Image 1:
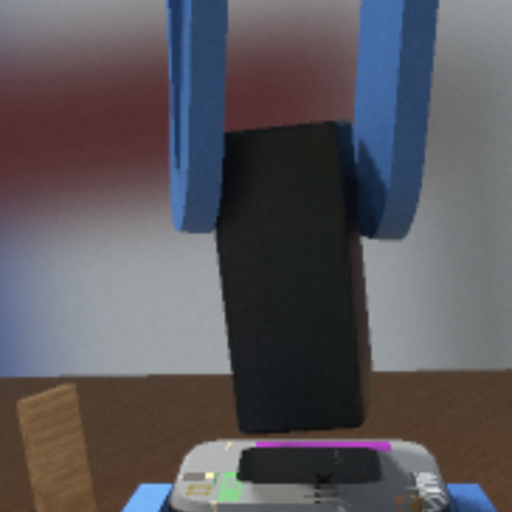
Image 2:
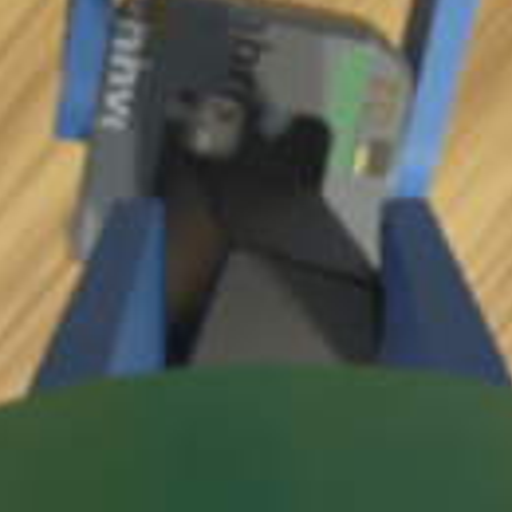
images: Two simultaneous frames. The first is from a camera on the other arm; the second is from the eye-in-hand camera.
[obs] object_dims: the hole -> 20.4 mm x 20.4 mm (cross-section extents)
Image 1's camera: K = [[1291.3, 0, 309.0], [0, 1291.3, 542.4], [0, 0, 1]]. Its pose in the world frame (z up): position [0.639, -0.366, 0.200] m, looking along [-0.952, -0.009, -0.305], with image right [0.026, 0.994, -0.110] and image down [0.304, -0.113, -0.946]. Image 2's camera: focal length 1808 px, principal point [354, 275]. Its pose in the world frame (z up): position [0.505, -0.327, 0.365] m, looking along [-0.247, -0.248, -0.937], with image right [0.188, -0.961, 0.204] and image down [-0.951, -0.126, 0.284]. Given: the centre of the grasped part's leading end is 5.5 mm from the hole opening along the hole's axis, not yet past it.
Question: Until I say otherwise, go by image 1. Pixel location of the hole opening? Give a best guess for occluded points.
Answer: [309, 464]
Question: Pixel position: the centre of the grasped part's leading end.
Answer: [309, 418]
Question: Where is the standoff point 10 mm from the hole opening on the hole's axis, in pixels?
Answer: [309, 395]
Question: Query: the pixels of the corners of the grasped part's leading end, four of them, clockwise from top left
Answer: [263, 409], [371, 401], [360, 427], [242, 435]
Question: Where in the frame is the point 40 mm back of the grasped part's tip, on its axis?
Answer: [280, 133]
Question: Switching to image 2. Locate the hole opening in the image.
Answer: [238, 185]
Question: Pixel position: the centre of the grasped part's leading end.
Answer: [230, 241]
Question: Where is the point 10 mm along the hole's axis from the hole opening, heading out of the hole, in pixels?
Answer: [241, 204]
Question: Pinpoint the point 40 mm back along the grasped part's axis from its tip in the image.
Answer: [283, 348]
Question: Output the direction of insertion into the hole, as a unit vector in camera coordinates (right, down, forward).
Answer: [-0.10, -0.26, 0.96]
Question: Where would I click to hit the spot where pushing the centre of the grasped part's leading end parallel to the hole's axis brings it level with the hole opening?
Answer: [229, 230]
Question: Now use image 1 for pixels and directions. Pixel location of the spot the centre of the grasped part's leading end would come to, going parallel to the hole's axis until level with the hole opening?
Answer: [309, 454]
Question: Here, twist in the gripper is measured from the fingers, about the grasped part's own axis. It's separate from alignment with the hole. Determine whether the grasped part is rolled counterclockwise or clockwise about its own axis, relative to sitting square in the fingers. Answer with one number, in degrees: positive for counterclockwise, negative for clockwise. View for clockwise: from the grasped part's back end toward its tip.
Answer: -20
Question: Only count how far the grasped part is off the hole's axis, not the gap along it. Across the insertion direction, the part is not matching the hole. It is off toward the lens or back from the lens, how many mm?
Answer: Back from the lens, 6 mm.
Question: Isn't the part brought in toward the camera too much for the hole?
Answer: No
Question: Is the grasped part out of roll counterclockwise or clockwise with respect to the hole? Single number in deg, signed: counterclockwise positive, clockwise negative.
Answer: -8
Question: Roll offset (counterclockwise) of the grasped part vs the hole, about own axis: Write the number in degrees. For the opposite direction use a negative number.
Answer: -8
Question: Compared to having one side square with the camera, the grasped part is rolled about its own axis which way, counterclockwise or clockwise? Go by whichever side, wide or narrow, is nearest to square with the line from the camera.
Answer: clockwise
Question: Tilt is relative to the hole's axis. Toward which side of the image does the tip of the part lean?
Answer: Right
